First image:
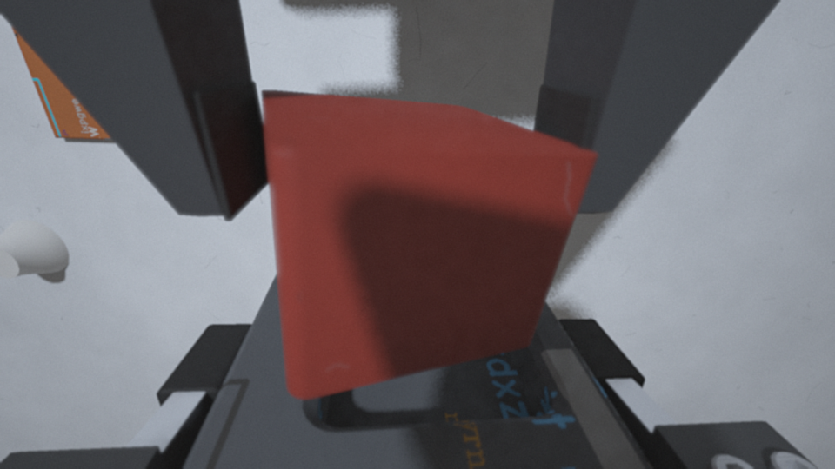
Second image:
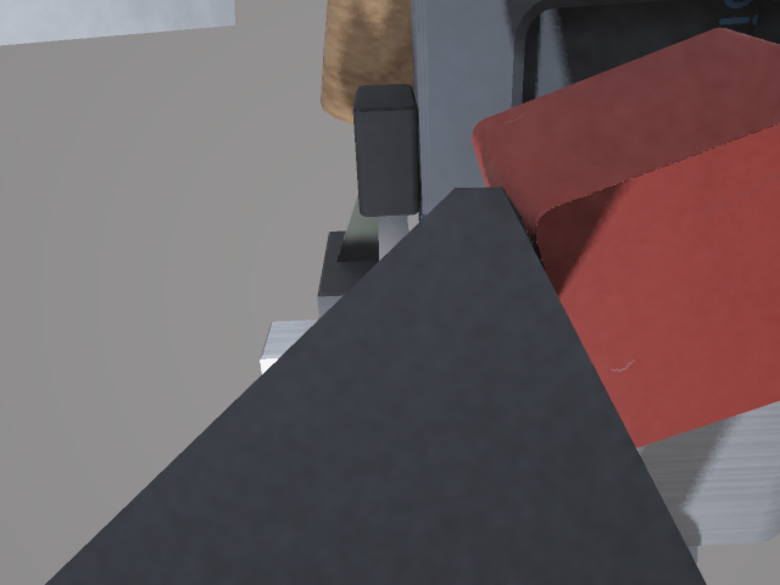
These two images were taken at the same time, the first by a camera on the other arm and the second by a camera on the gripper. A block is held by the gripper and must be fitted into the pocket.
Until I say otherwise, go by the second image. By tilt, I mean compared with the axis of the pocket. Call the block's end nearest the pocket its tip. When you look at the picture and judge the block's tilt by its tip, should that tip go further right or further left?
The tip should go further right.
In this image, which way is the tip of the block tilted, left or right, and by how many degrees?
Left, 4 degrees
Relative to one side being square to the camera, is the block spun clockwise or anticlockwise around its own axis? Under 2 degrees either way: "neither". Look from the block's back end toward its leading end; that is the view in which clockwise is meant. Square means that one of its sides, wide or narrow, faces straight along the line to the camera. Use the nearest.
Clockwise
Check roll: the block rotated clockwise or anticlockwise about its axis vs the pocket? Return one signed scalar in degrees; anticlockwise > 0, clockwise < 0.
17
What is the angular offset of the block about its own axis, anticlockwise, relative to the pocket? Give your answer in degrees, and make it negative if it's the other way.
17
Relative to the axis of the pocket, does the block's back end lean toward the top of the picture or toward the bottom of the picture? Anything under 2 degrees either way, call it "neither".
neither
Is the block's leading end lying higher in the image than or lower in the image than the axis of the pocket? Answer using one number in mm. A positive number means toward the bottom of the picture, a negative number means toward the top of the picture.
4.2
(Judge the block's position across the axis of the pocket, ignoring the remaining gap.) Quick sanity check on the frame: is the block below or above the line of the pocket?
Below
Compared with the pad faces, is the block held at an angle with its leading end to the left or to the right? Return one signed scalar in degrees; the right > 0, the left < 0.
-6
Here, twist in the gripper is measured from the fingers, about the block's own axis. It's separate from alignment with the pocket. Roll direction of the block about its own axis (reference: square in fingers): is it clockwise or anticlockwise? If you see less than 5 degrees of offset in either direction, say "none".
Anticlockwise
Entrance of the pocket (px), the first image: (428, 326)
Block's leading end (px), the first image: (390, 291)
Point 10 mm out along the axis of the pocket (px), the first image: (431, 285)
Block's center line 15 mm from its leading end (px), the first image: (398, 211)
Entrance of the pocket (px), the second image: (646, 138)
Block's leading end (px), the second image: (618, 193)
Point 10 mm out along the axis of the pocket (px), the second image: (672, 160)
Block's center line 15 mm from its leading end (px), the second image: (668, 240)
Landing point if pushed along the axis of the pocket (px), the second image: (594, 164)
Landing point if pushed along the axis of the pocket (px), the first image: (390, 341)
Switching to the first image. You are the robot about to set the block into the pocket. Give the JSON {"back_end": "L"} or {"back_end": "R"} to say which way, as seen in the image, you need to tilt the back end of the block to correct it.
{"back_end": "L"}
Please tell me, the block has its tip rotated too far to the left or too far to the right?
Too far to the left.
